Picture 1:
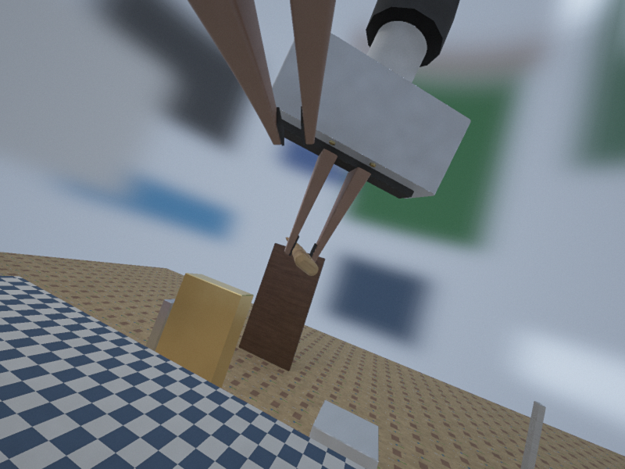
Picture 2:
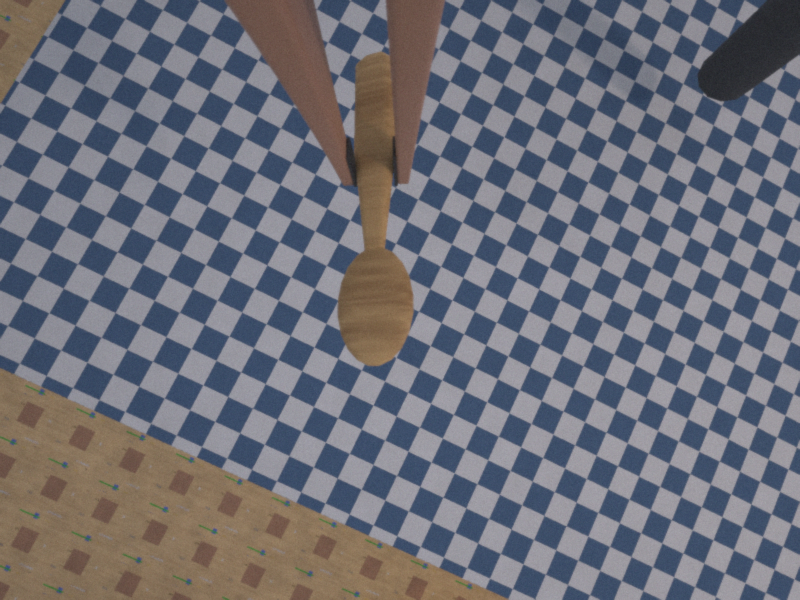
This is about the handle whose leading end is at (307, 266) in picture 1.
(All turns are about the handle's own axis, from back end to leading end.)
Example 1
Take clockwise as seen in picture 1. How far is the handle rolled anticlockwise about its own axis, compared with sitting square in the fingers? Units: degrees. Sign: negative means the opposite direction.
-14
